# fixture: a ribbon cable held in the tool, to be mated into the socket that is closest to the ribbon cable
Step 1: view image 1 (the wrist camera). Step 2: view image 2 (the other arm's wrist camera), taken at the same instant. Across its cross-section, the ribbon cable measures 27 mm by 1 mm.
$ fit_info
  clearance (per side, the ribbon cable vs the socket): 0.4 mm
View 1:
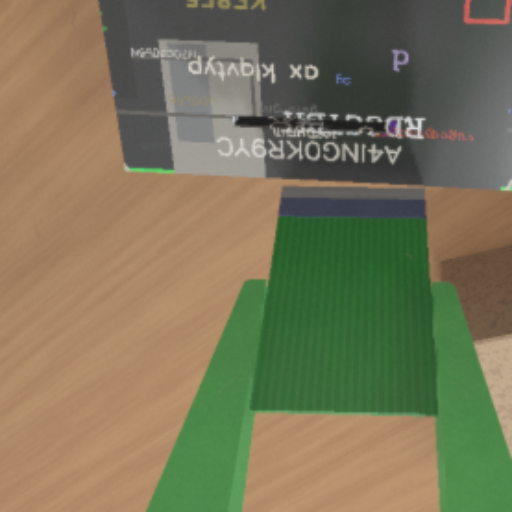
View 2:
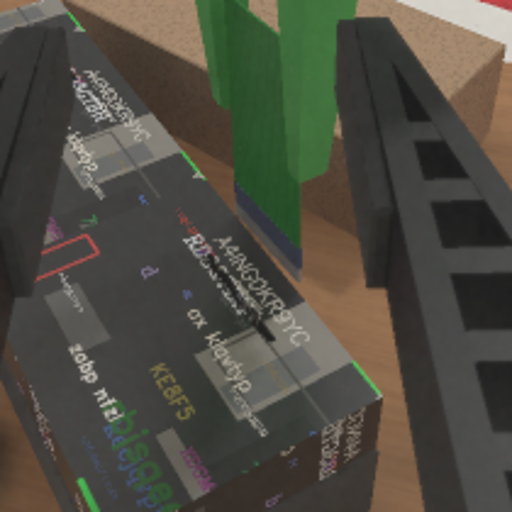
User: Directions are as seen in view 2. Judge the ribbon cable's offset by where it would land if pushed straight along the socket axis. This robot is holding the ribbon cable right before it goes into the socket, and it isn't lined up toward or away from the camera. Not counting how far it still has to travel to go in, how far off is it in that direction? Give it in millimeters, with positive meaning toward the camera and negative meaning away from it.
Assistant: -13.6 mm
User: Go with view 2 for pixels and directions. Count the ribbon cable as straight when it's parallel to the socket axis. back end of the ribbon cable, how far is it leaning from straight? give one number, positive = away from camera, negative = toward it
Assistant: +4°
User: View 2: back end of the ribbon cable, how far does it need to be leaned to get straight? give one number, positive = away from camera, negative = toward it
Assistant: -4°
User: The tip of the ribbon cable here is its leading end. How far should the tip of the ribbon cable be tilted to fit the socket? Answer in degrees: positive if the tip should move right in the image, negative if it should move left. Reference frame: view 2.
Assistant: -2°
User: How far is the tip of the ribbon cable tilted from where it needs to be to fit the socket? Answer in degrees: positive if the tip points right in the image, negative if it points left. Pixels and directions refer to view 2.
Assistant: +2°
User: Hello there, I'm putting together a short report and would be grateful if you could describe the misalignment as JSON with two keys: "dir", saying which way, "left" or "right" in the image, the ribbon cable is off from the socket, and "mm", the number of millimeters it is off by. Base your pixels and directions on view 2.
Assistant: {"dir": "right", "mm": 6.7}
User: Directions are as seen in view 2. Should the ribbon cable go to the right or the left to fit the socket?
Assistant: It should go to the left.
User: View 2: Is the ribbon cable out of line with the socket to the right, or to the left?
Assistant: right
